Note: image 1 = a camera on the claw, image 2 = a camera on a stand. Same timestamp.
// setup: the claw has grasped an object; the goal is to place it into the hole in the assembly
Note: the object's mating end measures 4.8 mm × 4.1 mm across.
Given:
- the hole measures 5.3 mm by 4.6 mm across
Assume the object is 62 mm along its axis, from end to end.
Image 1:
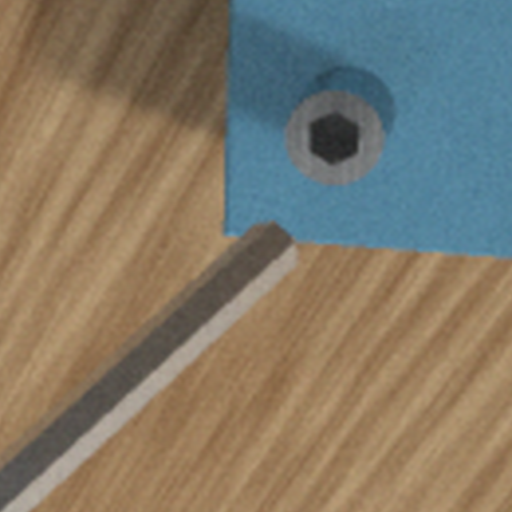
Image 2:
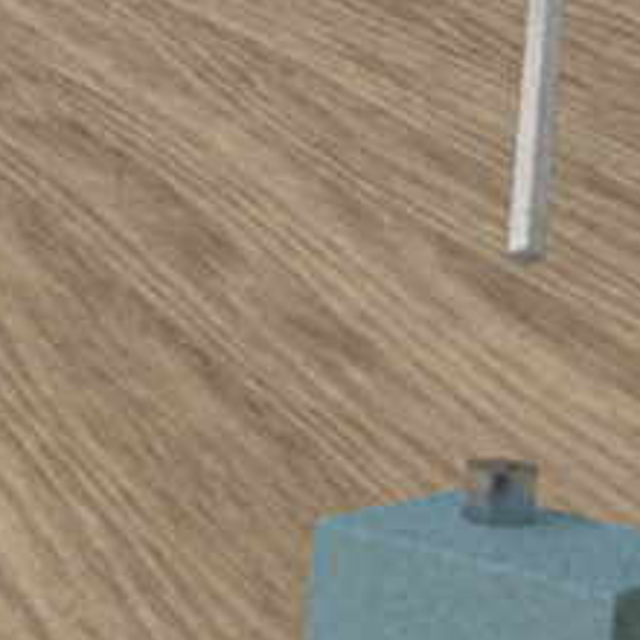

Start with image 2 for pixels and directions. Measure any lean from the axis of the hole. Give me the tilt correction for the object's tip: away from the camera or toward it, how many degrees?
Away from the camera, 34°
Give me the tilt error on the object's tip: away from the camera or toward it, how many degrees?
Toward the camera, 34°
